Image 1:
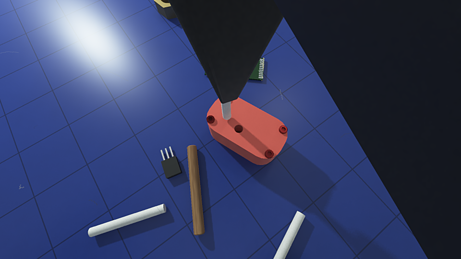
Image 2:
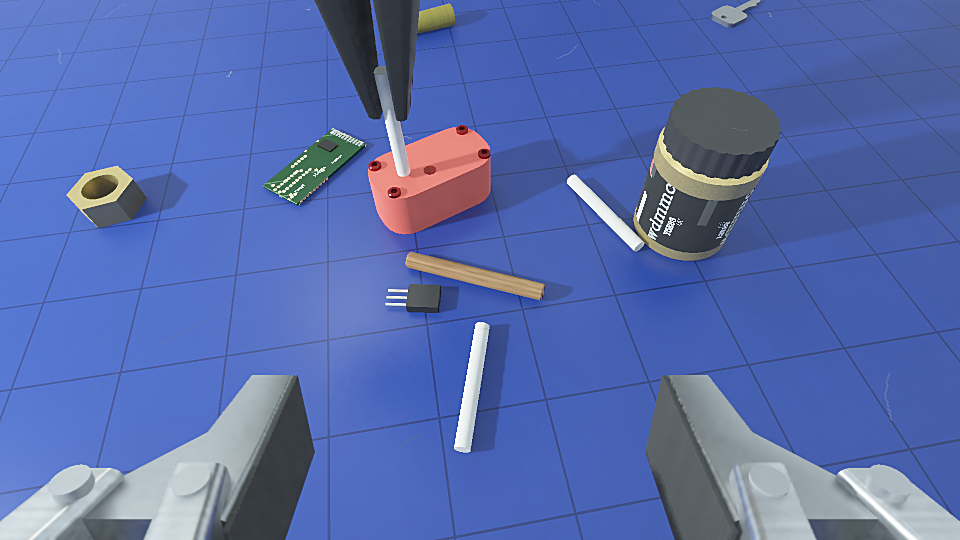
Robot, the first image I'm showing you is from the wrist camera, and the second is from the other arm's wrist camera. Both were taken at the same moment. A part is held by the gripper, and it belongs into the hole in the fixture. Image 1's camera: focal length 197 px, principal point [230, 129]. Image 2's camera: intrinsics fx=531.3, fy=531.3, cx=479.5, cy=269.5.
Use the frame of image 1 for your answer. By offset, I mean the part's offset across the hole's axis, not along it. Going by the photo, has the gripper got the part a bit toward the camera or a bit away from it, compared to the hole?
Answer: A bit away from the camera, 8 mm.
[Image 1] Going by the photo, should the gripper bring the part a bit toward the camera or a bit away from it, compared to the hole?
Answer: A bit toward the camera, 8 mm.
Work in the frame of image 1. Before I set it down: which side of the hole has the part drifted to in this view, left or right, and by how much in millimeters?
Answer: Left, 8 millimeters
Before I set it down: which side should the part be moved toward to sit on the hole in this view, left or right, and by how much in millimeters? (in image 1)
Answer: Right, 8 millimeters
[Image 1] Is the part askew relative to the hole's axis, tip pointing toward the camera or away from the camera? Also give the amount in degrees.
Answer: toward, 2°
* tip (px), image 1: [226, 116]
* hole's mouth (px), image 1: [238, 128]
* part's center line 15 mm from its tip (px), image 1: [226, 105]
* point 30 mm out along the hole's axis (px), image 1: [240, 109]
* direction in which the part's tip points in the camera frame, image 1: [0.02, 0.37, 0.93]
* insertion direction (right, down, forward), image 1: [0.01, 0.34, 0.94]
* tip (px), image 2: [403, 171]
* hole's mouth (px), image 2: [429, 170]
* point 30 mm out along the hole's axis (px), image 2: [423, 115]
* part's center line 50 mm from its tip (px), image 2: [381, 72]
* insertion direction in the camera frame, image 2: [0.02, 0.59, 0.81]
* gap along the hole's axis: 2 mm
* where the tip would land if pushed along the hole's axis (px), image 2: [404, 175]
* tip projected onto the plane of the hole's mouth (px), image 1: [227, 117]
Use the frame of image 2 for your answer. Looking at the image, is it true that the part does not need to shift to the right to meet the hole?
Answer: No
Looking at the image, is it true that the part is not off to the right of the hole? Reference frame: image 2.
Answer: Yes
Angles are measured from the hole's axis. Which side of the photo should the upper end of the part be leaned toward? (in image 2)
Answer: The right.
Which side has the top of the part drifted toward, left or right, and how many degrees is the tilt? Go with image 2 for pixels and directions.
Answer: Left, 2°
